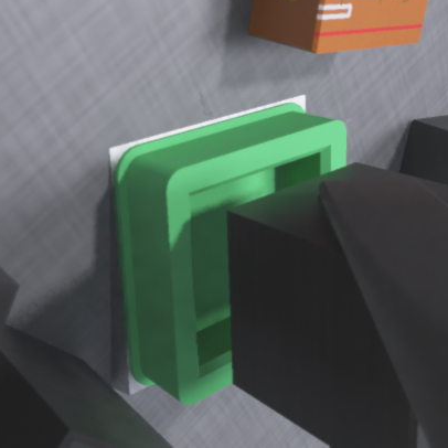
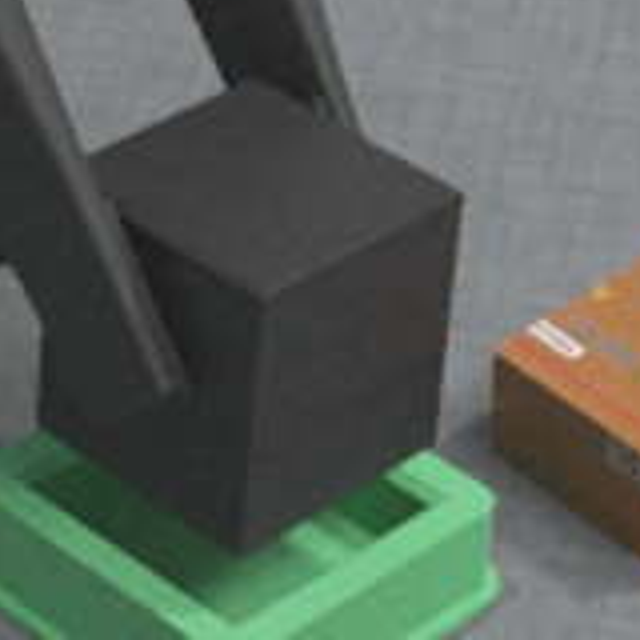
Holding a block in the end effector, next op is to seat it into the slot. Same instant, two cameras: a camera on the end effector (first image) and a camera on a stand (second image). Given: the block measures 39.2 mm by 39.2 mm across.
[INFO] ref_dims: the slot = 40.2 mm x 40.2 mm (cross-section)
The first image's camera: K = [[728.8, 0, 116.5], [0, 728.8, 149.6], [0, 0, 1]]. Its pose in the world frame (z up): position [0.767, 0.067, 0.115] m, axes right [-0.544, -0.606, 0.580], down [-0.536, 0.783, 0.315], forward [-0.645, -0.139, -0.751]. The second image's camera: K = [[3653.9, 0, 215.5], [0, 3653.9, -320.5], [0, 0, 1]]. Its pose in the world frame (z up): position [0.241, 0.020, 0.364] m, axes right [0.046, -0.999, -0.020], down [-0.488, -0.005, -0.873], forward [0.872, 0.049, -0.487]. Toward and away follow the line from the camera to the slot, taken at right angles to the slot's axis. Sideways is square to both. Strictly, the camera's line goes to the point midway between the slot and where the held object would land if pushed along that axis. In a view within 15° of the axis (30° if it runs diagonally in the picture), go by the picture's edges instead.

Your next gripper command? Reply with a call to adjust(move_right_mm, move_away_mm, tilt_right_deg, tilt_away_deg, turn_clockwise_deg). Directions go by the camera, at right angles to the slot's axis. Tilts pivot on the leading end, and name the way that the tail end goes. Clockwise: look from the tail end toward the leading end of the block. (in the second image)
adjust(-0.2, -0.1, 0, 0, 0)
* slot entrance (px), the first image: (266, 258)
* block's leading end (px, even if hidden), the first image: (292, 268)
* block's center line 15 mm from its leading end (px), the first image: (349, 292)
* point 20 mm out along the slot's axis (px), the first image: (339, 289)
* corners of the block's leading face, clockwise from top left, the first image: (226, 211), (349, 166), (346, 314), (232, 376)
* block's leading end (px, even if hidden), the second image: (235, 440)
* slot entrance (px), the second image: (230, 486)
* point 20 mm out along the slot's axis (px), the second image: (240, 366)
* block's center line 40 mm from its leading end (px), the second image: (256, 193)
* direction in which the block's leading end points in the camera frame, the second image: [-0.07, 0.91, 0.41]
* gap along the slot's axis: 7.6 mm
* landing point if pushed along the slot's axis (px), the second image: (231, 486)
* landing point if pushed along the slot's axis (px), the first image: (266, 257)

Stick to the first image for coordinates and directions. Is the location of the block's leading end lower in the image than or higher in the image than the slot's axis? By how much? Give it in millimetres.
higher, 0.2 mm
